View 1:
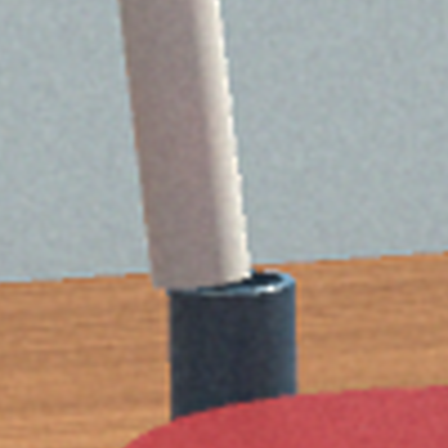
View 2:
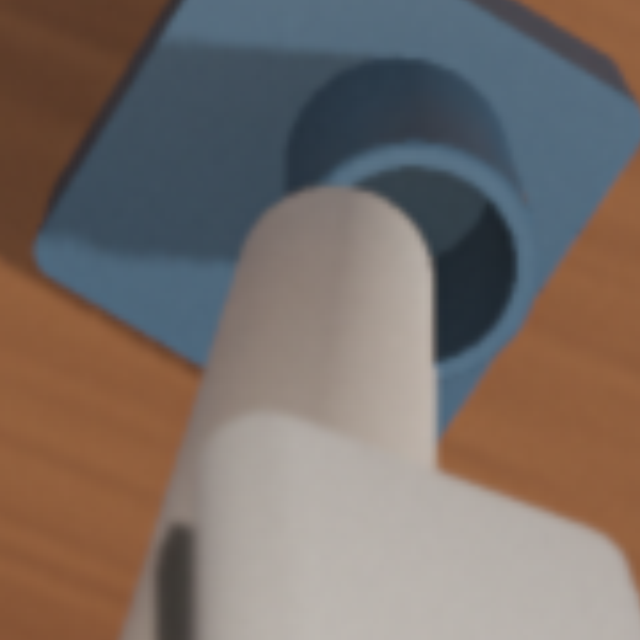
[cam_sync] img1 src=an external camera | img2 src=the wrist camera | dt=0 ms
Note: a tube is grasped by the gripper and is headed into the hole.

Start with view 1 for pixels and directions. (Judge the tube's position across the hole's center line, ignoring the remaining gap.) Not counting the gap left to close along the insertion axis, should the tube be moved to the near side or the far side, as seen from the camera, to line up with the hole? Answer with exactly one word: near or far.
far
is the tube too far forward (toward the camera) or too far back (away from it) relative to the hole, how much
too far forward, 4 mm
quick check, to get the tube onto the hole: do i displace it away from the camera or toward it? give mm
away from the camera, 4 mm
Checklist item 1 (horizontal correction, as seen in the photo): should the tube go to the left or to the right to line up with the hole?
Right
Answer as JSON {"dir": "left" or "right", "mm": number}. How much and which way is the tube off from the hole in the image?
{"dir": "left", "mm": 5}
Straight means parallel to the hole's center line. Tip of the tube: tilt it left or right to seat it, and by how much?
Left by 5°
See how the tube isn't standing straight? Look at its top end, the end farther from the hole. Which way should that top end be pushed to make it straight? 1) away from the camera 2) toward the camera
2
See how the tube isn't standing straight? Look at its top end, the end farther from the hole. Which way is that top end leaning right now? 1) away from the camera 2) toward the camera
1
